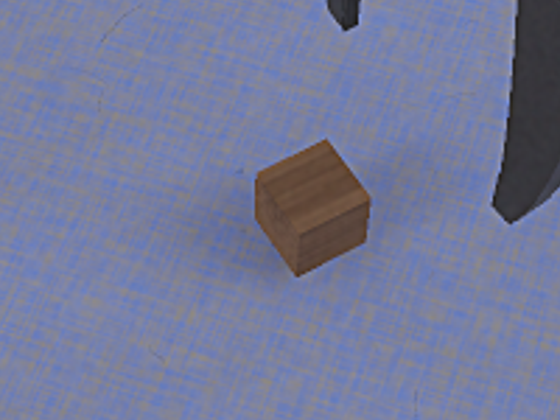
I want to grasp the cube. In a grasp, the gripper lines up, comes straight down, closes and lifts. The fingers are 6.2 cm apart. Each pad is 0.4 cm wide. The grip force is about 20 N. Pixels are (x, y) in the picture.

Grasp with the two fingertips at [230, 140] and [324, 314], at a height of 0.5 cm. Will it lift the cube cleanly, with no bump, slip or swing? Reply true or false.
true
